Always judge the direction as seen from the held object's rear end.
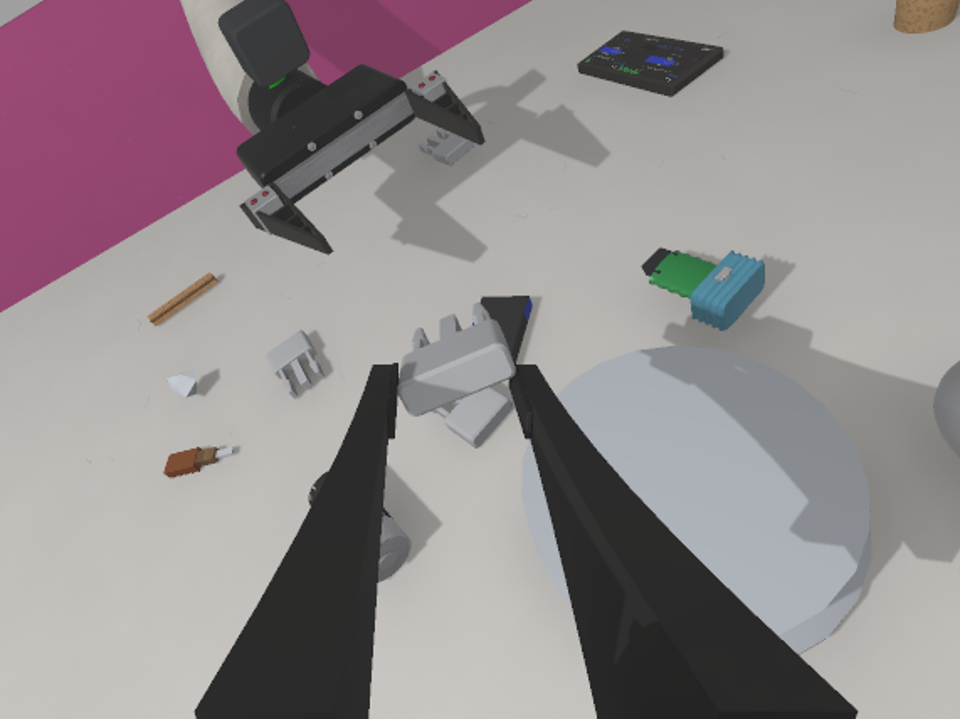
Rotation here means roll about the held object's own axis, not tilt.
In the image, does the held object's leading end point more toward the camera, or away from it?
away
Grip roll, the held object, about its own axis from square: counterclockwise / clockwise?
counterclockwise
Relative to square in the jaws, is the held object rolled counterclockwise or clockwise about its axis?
counterclockwise
